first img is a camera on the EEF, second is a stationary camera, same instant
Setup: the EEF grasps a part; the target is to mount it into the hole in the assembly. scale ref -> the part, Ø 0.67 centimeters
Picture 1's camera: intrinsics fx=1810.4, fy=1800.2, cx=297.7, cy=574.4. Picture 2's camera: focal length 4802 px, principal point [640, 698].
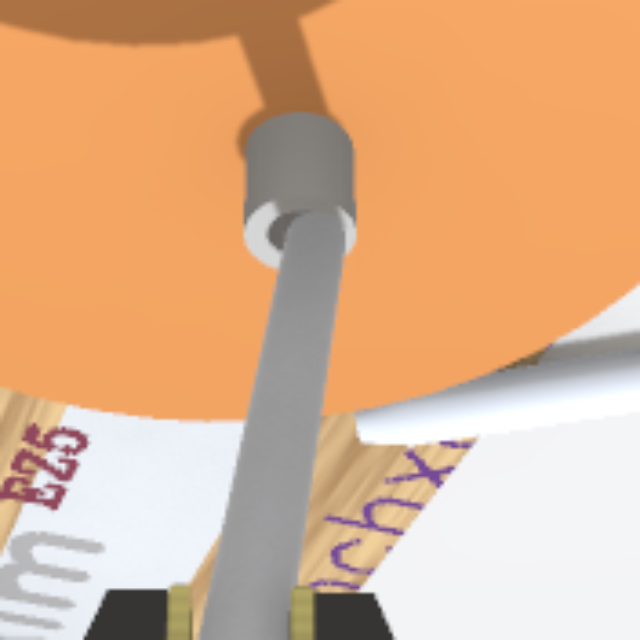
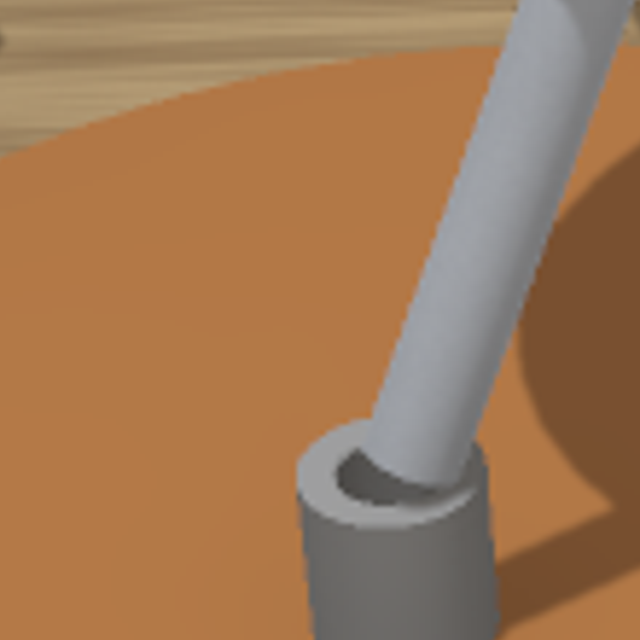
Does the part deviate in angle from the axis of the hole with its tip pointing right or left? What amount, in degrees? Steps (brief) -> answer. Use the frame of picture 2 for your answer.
Tip at [410, 461]
30 mm back along its center line: [564, 35]
If it were straight, that would be at [373, 57]
The difference has a component of 194.5 px right
At about 16.39 px/mm, that's 194.5 / 16.39 = 11.9 mm
Its rear end leans asin(11.9 / 30) = 23° that way, so its tip points left
Answer: Left, 23 degrees
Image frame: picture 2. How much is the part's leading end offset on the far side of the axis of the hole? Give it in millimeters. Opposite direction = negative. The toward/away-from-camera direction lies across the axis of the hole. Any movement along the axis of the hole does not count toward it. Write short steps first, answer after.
Picture 2: tip at [410, 461], hole at [391, 470]
Picture 1: tip at [315, 240], hole at [300, 235]
Let g be the gap along the axis, d the offset away from picture 2's camera, and s the offset to the right in picture 2
s ≈ 1.3 mm
In picture 2 it looks 0.5 mm out along the axis: 0.81 g + 0.58 d = 0.5
In picture 1 it looks 1.7 mm across the axis (right is positive): -0.96 d + 0.27 s = 1.7
Solving: g = 1.6 mm, d = -1.4 mm
Answer: -1.4
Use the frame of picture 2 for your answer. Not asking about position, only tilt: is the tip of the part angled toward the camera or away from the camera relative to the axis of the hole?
Toward
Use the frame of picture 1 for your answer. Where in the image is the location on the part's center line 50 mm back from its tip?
[276, 461]
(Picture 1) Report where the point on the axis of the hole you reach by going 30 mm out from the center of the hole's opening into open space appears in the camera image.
[301, 456]
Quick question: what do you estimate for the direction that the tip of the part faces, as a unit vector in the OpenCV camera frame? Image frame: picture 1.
[0.08, -0.54, 0.84]
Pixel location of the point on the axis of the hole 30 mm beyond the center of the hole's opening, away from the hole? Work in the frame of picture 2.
[353, 70]
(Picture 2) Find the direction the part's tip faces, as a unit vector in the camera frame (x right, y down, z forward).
[-0.34, 0.86, 0.39]
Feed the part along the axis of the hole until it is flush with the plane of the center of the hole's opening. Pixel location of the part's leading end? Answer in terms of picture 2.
[412, 481]
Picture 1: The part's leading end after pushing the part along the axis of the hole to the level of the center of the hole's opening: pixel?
[315, 229]
